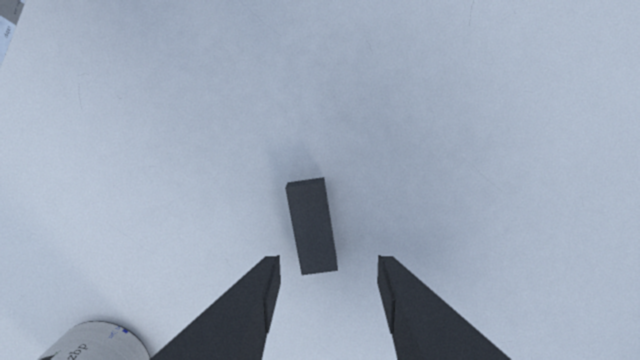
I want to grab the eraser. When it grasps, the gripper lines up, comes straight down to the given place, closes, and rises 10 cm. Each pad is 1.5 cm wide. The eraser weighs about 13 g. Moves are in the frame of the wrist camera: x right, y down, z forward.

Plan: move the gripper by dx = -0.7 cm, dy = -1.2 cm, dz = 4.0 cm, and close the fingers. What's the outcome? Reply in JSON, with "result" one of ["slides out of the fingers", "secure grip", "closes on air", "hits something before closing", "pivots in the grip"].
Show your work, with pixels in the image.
Open fingertips: (277, 230) and (354, 229)
Their height above the table: 1.6 cm
Way in: clear.
Between the pads: nothing. They close 0.3 cm short of it.
Answer: {"result": "closes on air"}

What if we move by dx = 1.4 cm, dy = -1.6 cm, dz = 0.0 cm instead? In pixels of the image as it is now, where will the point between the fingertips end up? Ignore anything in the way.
(357, 234)

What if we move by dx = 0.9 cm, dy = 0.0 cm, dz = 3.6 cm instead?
(343, 252)

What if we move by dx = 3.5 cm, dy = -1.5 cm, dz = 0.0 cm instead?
(404, 237)
